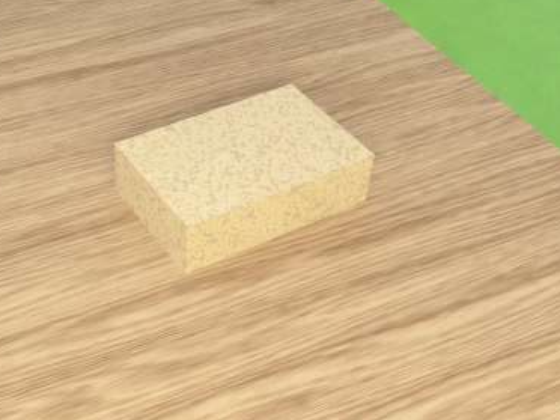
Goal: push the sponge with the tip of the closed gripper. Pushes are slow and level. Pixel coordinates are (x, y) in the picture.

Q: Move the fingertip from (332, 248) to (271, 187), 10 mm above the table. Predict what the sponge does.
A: It slides, and turns counterclockwise by about 20° (seen from above).
